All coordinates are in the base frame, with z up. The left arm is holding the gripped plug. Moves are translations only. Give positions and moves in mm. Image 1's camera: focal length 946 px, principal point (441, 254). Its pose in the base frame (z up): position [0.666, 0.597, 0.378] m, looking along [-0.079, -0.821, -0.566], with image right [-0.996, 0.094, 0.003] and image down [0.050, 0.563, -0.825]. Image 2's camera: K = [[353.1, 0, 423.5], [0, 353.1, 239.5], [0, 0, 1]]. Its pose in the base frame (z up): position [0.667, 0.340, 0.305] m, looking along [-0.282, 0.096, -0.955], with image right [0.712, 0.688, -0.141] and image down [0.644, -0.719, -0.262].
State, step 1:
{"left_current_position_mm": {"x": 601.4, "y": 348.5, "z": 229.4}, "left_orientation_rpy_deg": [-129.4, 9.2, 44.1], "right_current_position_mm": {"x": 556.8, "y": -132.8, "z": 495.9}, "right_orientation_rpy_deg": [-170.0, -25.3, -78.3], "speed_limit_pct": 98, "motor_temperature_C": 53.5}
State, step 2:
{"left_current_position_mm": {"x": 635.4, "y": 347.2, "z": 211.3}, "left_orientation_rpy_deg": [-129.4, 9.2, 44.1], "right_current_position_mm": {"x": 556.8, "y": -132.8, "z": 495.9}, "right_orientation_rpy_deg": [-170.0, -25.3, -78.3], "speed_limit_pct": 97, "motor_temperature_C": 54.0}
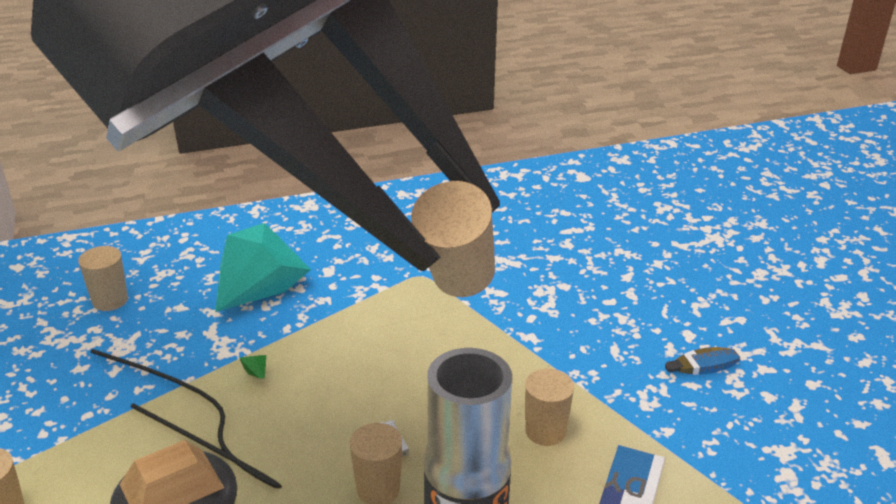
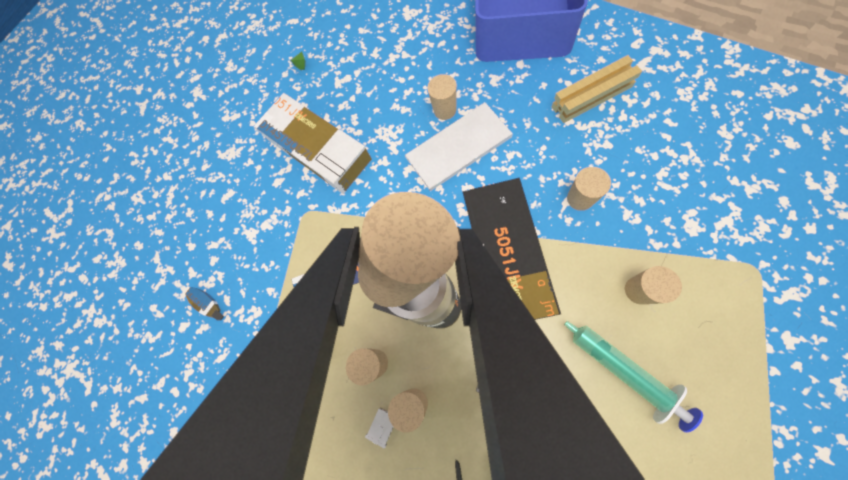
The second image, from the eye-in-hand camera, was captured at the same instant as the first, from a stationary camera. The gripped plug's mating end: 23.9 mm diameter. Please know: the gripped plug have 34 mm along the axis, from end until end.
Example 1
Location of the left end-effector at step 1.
{"x": 601.4, "y": 348.5, "z": 229.4}
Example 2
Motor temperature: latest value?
54.0 C
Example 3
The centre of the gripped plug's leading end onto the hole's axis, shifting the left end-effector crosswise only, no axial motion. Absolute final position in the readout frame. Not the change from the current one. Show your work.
Now at {"x": 635.4, "y": 347.2, "z": 211.3}
Move by {"x": -2.8, "y": 2.3, "z": 0.0}
x: 635.4 - 2.8 = 632.6
y: 347.2 + 2.3 = 349.5
z: 211.3 + 0.0 = 211.3
Final answer: {"x": 632.6, "y": 349.5, "z": 211.3}
